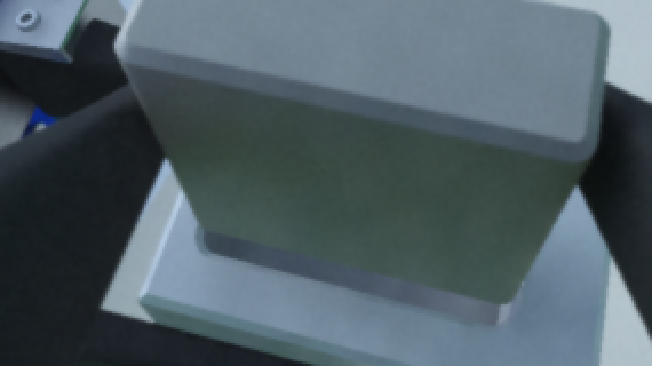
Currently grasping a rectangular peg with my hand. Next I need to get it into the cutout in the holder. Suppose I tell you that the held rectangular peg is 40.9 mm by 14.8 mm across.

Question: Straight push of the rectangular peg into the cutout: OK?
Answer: Yes. It's lined up and straight, so guide it straight in.

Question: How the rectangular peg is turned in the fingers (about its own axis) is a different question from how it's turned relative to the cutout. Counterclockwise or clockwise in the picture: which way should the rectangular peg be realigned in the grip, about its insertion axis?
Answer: counterclockwise

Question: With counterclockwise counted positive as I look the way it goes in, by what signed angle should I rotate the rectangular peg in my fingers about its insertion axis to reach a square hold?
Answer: 15.1°

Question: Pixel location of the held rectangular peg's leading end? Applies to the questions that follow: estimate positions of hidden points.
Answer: (362, 214)

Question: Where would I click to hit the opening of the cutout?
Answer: (362, 230)

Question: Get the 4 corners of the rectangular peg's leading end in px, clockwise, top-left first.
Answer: (236, 139), (520, 205), (504, 299), (205, 223)

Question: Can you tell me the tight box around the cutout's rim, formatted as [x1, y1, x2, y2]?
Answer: [196, 145, 526, 327]

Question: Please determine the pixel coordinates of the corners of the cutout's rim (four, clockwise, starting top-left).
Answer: (234, 145), (526, 214), (508, 327), (196, 247)

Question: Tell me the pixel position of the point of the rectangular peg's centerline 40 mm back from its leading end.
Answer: (361, 47)

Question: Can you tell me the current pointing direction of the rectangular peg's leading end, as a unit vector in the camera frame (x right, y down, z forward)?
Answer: [0.03, 0.52, 0.86]

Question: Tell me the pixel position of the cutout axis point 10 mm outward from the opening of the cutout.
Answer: (362, 202)

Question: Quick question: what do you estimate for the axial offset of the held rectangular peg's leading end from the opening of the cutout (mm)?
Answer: 5.9 mm

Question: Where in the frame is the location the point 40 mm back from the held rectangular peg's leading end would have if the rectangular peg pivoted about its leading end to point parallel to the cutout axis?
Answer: (361, 47)

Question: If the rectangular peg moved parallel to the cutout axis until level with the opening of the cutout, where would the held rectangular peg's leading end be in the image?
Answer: (362, 230)

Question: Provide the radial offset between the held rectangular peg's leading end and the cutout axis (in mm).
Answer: 0.0 mm

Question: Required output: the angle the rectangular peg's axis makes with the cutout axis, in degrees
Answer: 0.1 degrees
